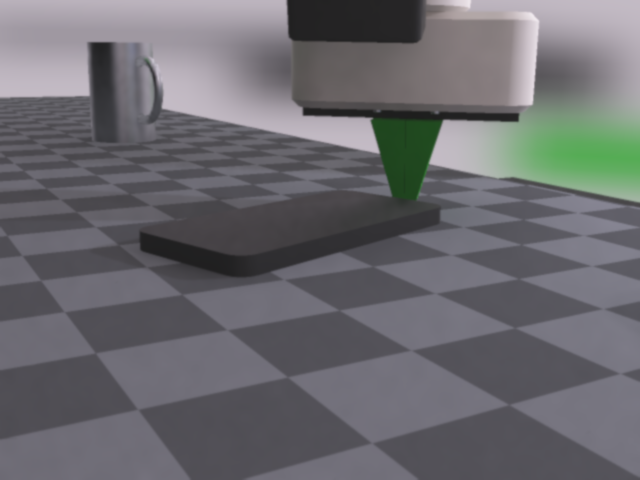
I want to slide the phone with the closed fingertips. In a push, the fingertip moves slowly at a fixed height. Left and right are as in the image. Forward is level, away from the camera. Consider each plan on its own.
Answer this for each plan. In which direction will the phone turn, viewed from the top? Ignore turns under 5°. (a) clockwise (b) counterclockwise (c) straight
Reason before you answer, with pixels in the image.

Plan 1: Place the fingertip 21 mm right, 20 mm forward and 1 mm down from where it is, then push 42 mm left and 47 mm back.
Center of mass: (302, 225)
Path: (434, 196) to (375, 209)
Looking along the push, its line passes 1 mm right of the center of mass.
That leaves almost no lever to turn it.
Answer: c

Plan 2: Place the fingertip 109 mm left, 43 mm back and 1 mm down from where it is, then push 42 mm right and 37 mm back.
Center of mass: (302, 225)
Path: (223, 213) to (294, 228)
Looking along the push, its line passes 6 mm right of the center of mass.
Pushing on the right turns it counterclockwise.
Answer: b
